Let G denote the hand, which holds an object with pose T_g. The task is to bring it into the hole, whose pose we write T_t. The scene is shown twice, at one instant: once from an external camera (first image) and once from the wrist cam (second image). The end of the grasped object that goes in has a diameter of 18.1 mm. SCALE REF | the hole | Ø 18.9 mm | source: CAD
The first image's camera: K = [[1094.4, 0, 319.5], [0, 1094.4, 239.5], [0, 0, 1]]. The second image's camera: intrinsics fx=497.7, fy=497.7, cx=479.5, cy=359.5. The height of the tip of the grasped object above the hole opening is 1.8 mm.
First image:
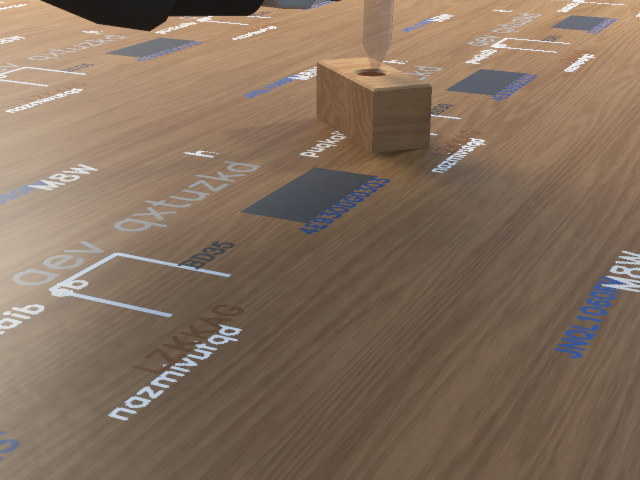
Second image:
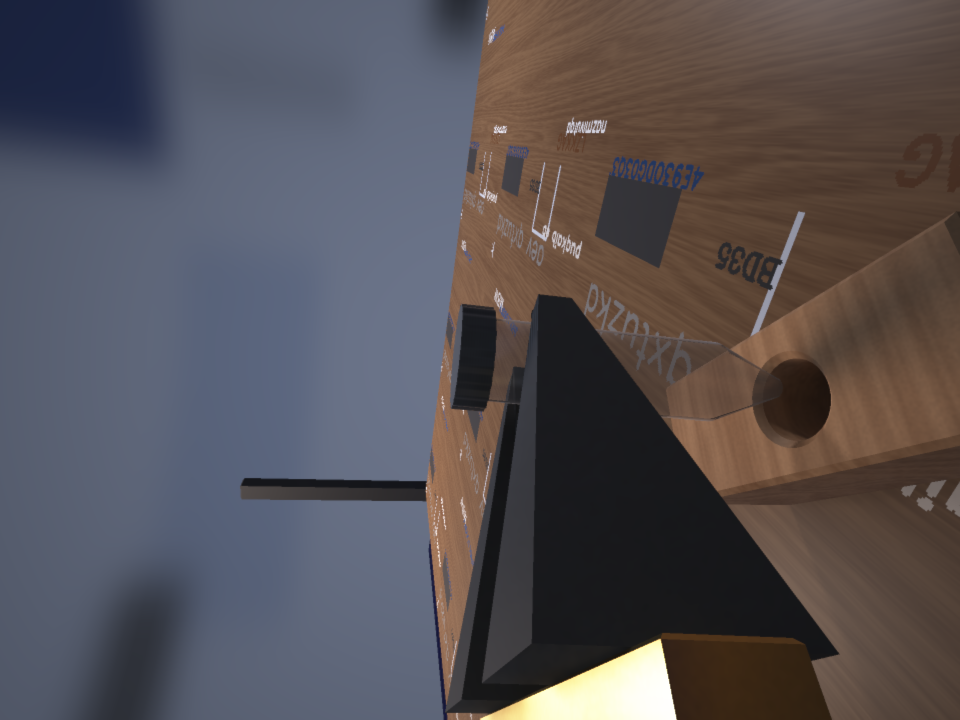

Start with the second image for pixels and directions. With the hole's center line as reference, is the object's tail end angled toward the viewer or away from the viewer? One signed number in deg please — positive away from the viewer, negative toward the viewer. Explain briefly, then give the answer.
If it were straight, the object would be seen about 47° from end-on
It's seen about 53° from end-on
Its tail end leans 53 - 47 = 6° away from the viewer, so its tip points toward the viewer
=> 6
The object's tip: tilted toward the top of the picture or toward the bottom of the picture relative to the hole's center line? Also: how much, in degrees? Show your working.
Tip at [775, 388]
50 mm back along its center line: [566, 367]
If it were straight, that would be at [573, 374]
The difference has a component of 7.4 px toward the top of the picture
At about 4.63 px/mm, that's 7.4 / 4.63 = 1.6 mm
Its tail end leans asin(1.6 / 50) = 2° that way, so its tip points toward the bottom of the picture
=> Down, 2 deg
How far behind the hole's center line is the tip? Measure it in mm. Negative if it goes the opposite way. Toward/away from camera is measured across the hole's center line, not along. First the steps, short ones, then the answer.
The second image: tip at [775, 388], hole at [788, 399]
The first image: tip at [375, 69], hole at [371, 72]
Let g be the gap along the axis, d the offset away from the second image's camera, and s the offset downward in the second image
s ≈ -2.3 mm
In the second image it looks 2.5 mm out along the axis: 0.72 g + 0.69 d + 0.01 s = 2.5
In the first image it looks 2.1 mm out along the axis: 0.98 g + 0.21 d - 0.01 s = 2.1
Solving: g = 1.7 mm, d = 1.9 mm
=> 1.9
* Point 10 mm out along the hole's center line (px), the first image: [372, 56]
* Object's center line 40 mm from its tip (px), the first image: [379, 1]
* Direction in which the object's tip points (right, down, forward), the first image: [-0.04, 0.96, 0.26]
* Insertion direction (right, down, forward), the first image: [-0.01, 0.94, 0.35]
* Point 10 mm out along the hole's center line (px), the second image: [750, 396]
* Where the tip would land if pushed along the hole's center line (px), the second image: [782, 388]
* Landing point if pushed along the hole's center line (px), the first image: [375, 71]
